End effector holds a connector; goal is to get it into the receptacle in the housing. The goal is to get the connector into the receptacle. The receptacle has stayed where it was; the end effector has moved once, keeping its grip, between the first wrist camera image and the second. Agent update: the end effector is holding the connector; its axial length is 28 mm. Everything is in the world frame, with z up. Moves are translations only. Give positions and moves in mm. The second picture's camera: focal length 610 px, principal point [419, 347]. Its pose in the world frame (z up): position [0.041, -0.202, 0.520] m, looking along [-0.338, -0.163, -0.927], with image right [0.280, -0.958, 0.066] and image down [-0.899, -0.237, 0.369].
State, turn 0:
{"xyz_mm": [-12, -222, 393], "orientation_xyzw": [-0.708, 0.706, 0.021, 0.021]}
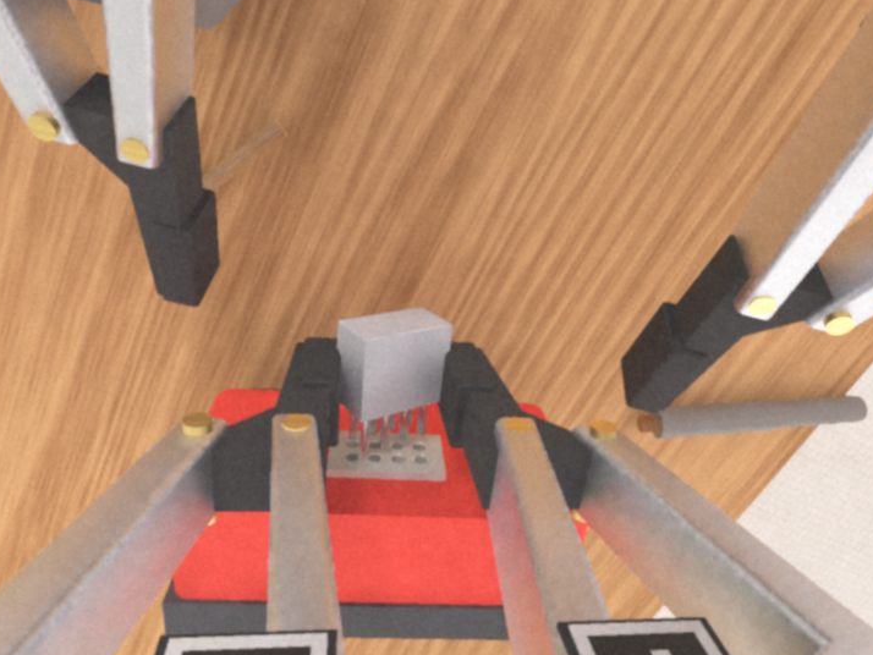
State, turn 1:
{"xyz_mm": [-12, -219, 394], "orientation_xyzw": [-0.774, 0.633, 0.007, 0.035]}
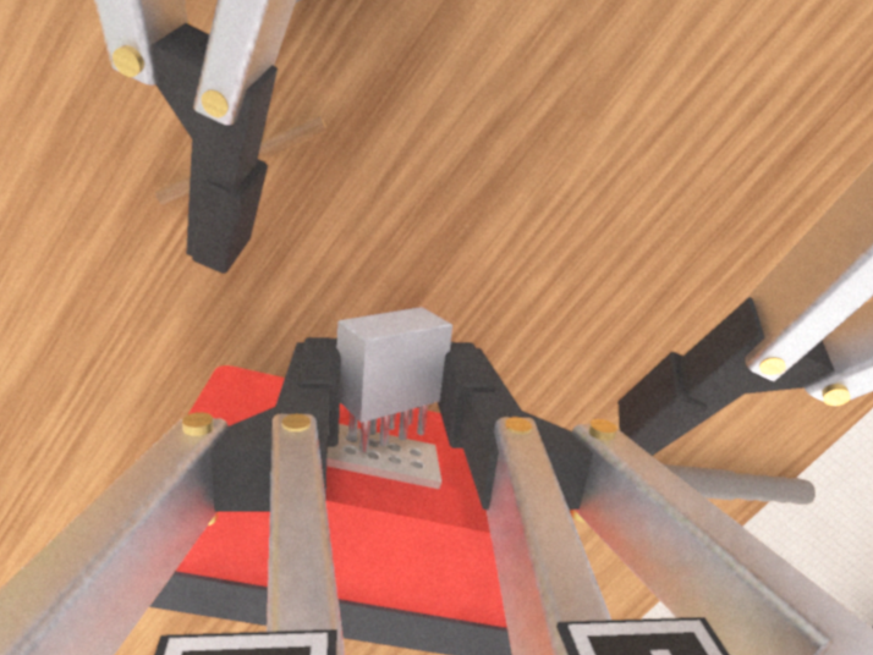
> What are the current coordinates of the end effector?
[-12, -219, 394]
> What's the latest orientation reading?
[-0.774, 0.633, 0.007, 0.035]
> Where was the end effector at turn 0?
[-12, -222, 393]
